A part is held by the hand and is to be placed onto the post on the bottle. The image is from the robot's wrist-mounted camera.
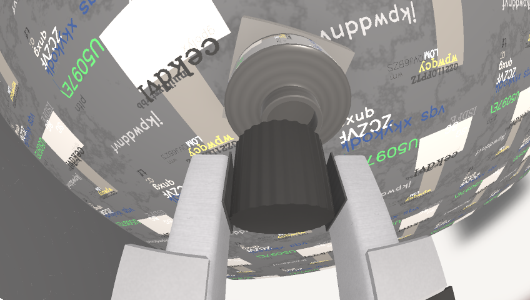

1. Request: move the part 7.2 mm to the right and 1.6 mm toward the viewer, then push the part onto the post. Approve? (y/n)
No. Tilt the part's tail end 10° toward the viewer, pivoting on its leading end. Then make that move, and push it straight on.

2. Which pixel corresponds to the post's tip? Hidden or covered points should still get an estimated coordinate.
[292, 123]

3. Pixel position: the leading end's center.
[278, 150]

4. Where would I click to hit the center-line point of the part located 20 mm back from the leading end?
[281, 195]

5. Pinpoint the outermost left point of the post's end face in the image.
[262, 127]

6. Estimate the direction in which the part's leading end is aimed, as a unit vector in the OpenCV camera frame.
[0.00, -0.80, 0.60]

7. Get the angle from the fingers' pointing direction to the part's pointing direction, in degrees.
10

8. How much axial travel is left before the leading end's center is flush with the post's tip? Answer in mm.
14.7 mm

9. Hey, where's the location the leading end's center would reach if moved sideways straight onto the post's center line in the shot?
[296, 145]

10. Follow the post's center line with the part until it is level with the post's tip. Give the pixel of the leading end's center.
[277, 128]
